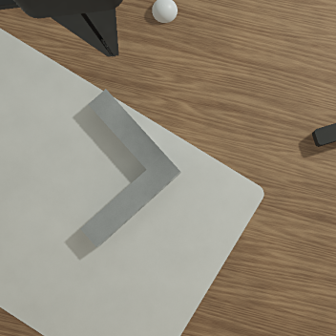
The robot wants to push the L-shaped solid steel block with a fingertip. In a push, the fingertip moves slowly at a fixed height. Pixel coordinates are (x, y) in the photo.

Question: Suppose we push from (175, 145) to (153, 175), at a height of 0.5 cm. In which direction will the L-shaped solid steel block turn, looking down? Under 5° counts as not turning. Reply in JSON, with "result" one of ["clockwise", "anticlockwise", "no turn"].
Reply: {"result": "clockwise"}
